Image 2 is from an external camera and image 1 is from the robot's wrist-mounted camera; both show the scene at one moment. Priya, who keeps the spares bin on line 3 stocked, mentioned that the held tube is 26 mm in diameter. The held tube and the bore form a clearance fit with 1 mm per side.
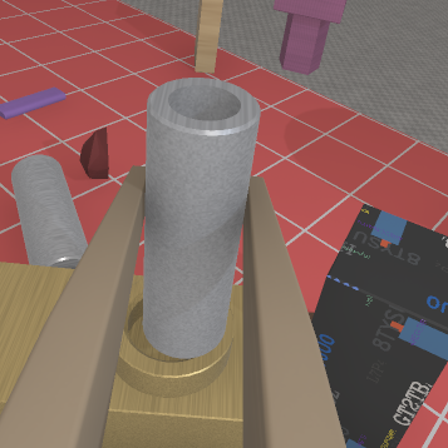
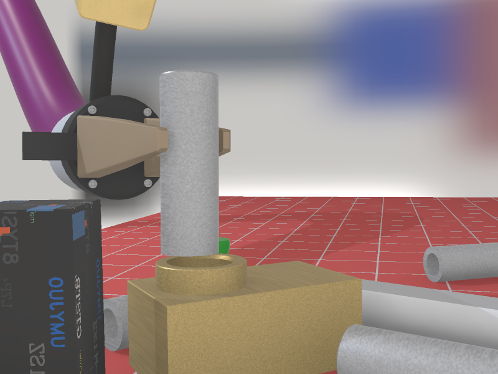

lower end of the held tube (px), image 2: [190, 252]
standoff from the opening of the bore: 3.8 mm

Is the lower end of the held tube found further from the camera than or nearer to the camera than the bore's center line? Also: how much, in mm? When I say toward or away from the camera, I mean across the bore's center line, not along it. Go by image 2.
1.6 mm further

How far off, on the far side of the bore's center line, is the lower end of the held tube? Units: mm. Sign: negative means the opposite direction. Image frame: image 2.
1.6
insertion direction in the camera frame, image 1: [-0.13, 0.82, 0.56]

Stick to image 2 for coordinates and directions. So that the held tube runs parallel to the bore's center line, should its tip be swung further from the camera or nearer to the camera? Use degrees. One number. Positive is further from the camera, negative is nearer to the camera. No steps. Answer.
1
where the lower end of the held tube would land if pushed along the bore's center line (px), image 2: [190, 260]
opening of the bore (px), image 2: [201, 260]

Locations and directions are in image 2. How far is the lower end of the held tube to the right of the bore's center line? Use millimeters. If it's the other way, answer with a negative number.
-4.9
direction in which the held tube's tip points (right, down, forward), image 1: [-0.11, 0.81, 0.58]

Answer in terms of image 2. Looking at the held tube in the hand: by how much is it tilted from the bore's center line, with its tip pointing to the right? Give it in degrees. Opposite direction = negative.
-1
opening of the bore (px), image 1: [172, 320]
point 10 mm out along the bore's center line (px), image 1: [174, 299]
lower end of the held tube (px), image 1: [184, 322]
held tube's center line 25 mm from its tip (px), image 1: [189, 266]
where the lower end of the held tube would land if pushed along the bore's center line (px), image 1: [183, 329]
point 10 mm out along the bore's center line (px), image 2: [200, 238]
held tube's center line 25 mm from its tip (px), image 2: [189, 196]

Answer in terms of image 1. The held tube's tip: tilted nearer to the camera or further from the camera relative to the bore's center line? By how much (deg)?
1° further
